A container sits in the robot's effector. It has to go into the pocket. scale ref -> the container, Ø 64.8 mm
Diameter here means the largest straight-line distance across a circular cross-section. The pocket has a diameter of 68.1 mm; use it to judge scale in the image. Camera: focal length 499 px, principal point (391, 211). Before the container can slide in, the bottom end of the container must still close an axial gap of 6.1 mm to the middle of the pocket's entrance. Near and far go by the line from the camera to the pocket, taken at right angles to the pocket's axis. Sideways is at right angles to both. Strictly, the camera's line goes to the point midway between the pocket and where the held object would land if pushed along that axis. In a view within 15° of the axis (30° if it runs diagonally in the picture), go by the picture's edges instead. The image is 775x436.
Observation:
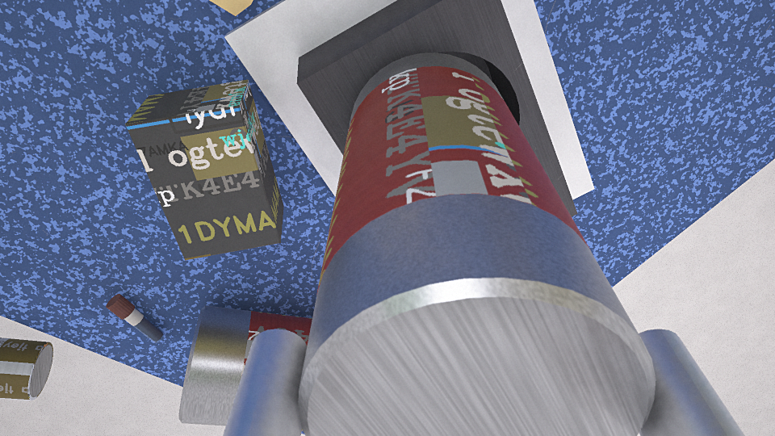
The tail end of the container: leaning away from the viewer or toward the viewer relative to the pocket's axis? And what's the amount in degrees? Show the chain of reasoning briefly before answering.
Leading end at (427, 130)
50 mm back along its center line: (437, 188)
If it were straight, that would be at (457, 187)
The difference has a component of 9.0 px toward the viewer
At about 2.54 px/mm, that's 9.0 / 2.54 = 3.5 mm
Its tail end leans asin(3.5 / 50) = 4° that way, so its leading end points away from the viewer
=> Toward, 4 deg
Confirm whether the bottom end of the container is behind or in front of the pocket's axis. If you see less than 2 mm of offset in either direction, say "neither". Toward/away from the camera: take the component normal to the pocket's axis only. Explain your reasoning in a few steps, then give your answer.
Leading end at (427, 130), pocket at (444, 131)
Gap along the axis ≈ 6.1 mm
Pushed straight in, it lands at (424, 124)
Its miss has a component of 15.3 px toward the viewer
Scale that way ≈ 2.1 px/mm
Offset = 15.3 / 2.1 = 7.3 mm
=> In front
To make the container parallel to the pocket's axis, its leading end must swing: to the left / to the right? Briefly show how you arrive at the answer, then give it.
Leading end at (427, 130)
50 mm back along its center line: (437, 188)
If it were straight, that would be at (457, 187)
The difference has a component of 18.0 px to the left
At about 3.02 px/mm, that's 18.0 / 3.02 = 6.0 mm
Its tail end leans asin(6.0 / 50) = 7° that way, so its leading end points to the right
=> Left
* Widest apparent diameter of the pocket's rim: 159 px
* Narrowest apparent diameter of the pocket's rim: 141 px
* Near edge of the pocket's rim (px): (407, 64)
